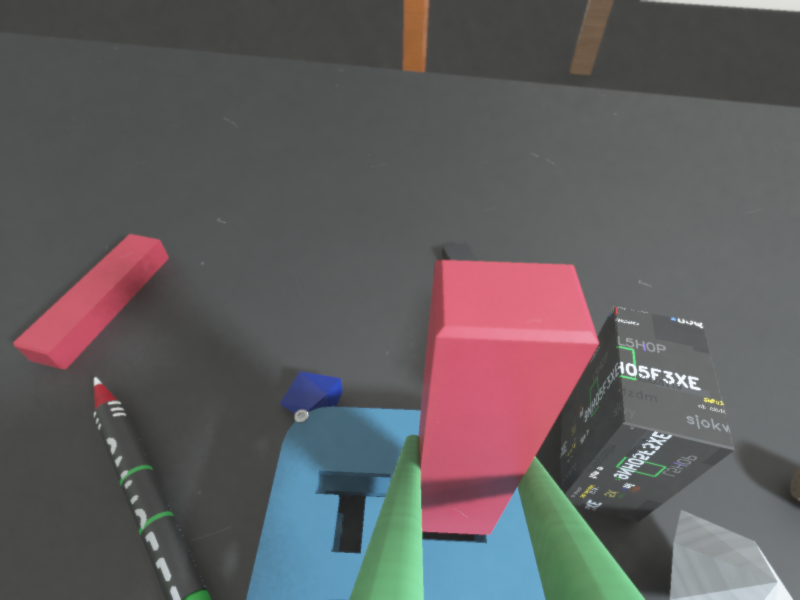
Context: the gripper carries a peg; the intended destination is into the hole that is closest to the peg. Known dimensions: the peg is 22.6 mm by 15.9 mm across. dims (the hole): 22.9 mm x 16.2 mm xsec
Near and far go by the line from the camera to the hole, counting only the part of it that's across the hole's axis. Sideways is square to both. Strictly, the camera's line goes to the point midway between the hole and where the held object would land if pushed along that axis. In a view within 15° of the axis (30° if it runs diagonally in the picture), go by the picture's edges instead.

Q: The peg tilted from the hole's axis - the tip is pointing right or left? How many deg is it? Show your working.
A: Tip at [450, 505]
50 mm back along its center line: [471, 432]
If it were straight, that would be at [471, 432]
The difference has a component of 0.0 px right
At about 4.57 px/mm, that's 0.0 / 4.57 = 0.0 mm
Its top leans asin(0.0 / 50) = 0° that way
Answer: 0°
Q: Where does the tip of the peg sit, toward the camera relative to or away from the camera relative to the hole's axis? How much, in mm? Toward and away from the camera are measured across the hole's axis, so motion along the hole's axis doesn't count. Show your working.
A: Tip at [450, 505], hole at [451, 515]
Gap along the axis ≈ 23.8 mm
Pushed straight in, it lands at [443, 528]
Its miss has a component of 15.5 px toward the camera
Scale that way ≈ 2.97 px/mm
Offset = 15.5 / 2.97 = 5.2 mm
Answer: Toward, 5.2 mm
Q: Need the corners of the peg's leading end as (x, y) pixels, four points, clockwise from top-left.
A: [417, 482], [481, 485], [485, 531], [417, 528]
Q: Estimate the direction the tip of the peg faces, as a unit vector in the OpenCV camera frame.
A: [-0.01, 0.68, 0.74]
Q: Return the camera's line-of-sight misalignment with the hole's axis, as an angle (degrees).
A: 18°
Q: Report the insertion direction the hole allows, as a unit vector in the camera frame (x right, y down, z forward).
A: [-0.01, 0.68, 0.74]
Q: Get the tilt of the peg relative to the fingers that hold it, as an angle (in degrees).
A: 62°
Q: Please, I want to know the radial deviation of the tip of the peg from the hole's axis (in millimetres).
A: 5.3 mm
